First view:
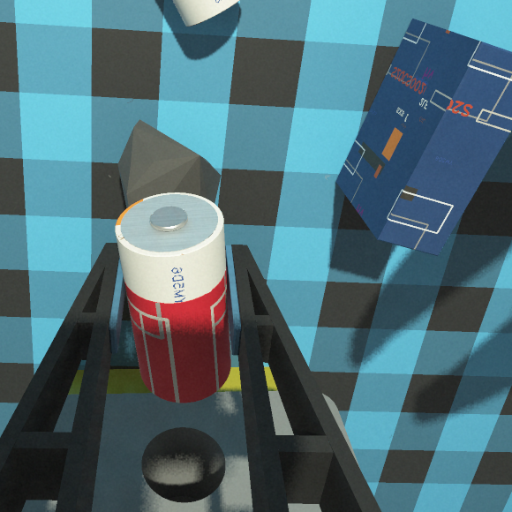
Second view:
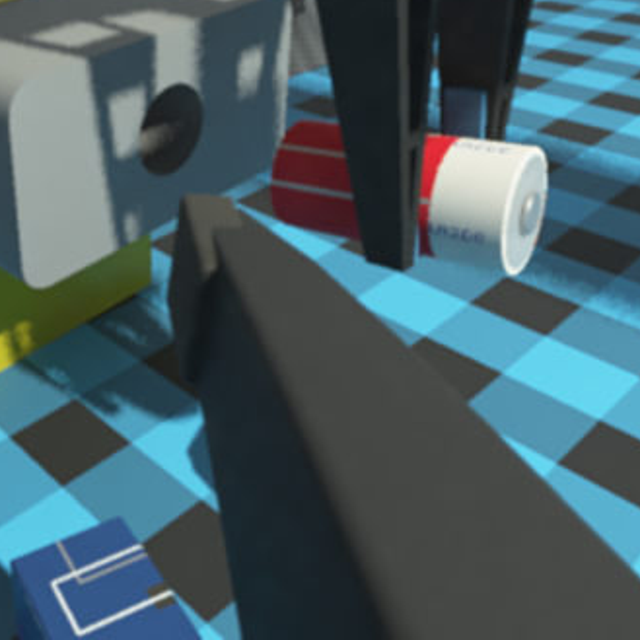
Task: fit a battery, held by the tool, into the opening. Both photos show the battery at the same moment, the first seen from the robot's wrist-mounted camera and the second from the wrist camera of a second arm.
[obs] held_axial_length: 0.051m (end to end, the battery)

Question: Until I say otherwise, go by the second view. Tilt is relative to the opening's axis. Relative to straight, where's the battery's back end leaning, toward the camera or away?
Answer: It's leaning away from the camera.

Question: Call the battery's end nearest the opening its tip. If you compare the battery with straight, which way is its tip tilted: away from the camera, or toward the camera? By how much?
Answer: Toward the camera, 1.8 degrees

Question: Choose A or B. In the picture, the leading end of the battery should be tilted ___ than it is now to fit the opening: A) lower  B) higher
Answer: B
